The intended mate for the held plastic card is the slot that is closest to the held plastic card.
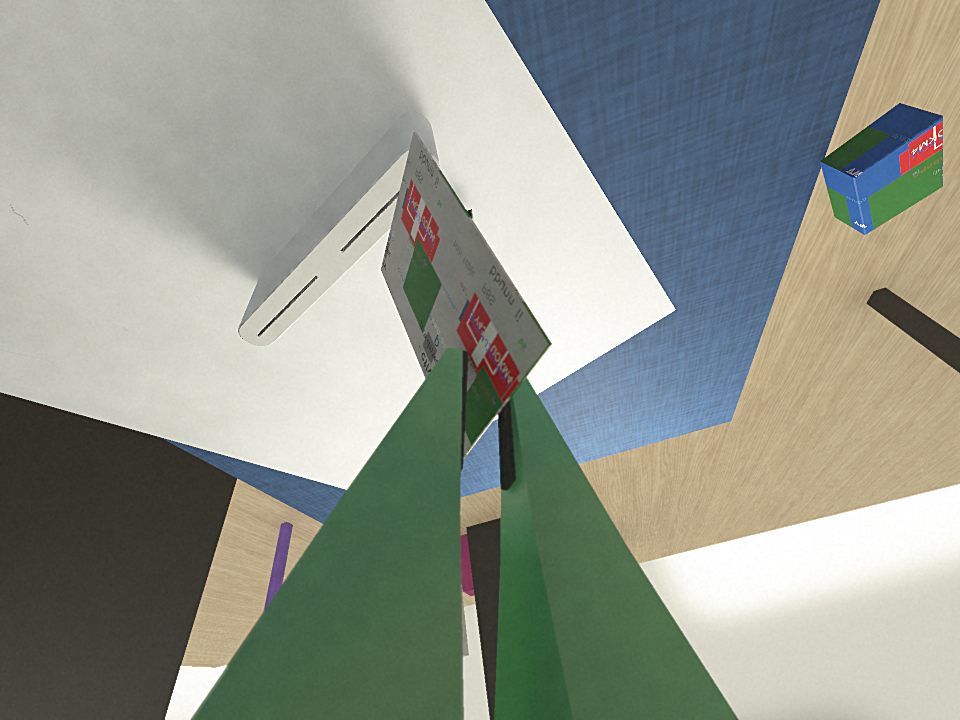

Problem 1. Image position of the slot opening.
(378, 213)
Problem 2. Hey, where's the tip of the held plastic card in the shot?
(395, 209)
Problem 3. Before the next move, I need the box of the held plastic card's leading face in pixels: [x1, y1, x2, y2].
[381, 135, 415, 266]
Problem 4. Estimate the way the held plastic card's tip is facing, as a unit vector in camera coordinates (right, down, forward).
[-0.40, -0.78, 0.48]
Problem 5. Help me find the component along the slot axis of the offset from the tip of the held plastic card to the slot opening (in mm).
36
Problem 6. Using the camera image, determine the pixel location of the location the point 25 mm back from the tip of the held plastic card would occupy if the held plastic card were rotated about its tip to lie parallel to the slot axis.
(395, 246)
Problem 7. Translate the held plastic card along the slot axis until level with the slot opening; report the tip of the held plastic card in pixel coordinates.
(395, 170)
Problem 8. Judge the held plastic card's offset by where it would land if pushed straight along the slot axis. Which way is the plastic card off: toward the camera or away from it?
Toward the camera, 20 mm.
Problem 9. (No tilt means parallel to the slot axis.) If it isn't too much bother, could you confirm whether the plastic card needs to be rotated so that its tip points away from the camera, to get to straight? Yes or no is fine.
Yes
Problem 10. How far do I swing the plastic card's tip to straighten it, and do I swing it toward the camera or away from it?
8°, away from the camera
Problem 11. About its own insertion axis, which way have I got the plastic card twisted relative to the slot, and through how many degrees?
Counterclockwise, through 30 degrees.
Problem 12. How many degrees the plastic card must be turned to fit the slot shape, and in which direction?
30° clockwise
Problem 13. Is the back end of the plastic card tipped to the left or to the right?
right
